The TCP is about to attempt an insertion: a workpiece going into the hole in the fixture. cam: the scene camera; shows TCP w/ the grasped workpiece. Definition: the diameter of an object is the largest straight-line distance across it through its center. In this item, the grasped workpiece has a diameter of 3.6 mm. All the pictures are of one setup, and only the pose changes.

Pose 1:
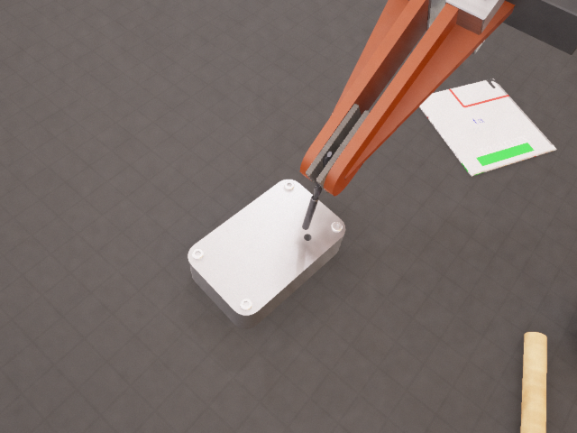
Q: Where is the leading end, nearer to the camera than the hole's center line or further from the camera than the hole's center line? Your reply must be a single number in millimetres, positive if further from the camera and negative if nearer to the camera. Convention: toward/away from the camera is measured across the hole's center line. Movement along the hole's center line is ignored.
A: 1.4

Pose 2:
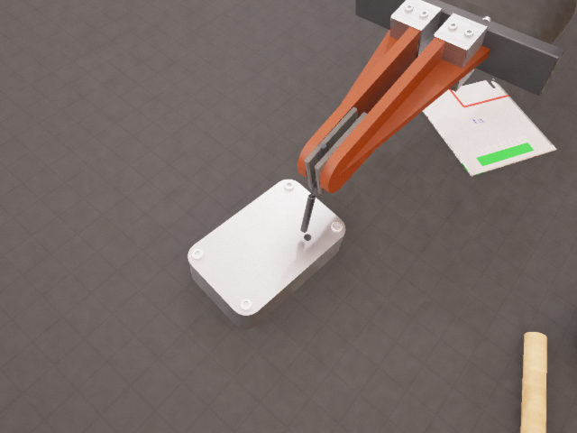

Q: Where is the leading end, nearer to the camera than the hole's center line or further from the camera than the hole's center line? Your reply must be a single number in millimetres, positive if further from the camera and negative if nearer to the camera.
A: 0.3

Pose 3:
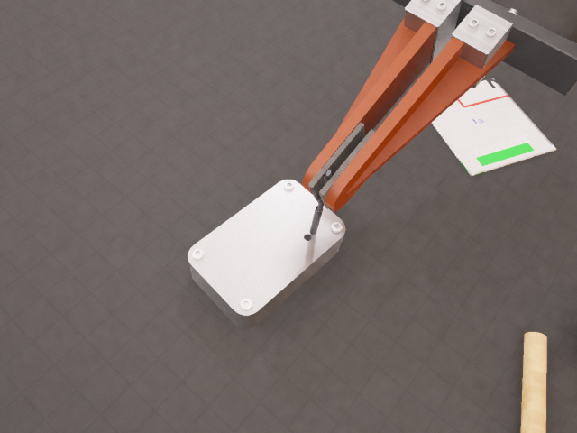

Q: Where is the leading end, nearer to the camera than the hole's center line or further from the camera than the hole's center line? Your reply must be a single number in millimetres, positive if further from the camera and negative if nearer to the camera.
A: 3.2

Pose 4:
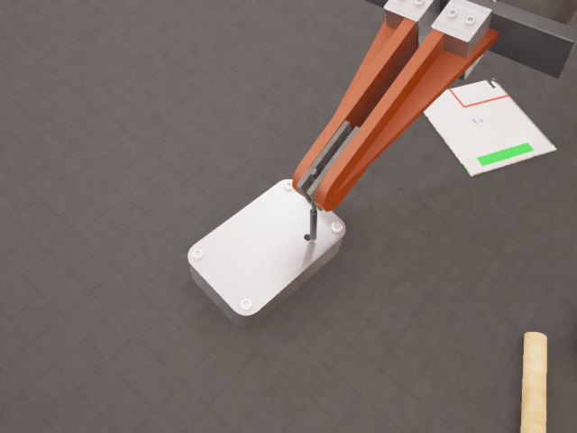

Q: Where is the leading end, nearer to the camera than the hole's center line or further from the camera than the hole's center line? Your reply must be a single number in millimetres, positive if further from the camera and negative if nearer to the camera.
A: -0.6
